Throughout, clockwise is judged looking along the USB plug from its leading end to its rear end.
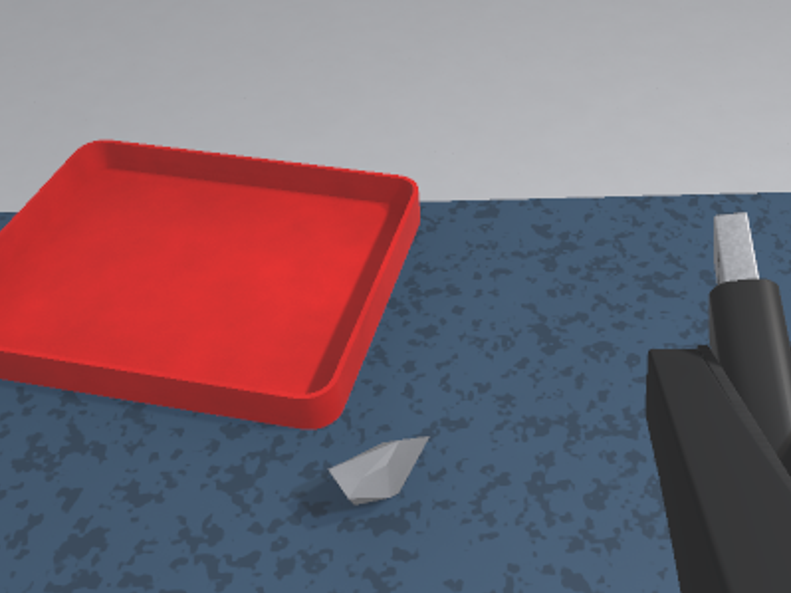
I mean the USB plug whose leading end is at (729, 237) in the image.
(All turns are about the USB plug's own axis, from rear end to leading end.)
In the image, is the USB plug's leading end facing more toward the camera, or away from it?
Away
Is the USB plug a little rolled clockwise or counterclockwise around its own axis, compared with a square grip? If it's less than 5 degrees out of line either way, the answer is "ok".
Clockwise
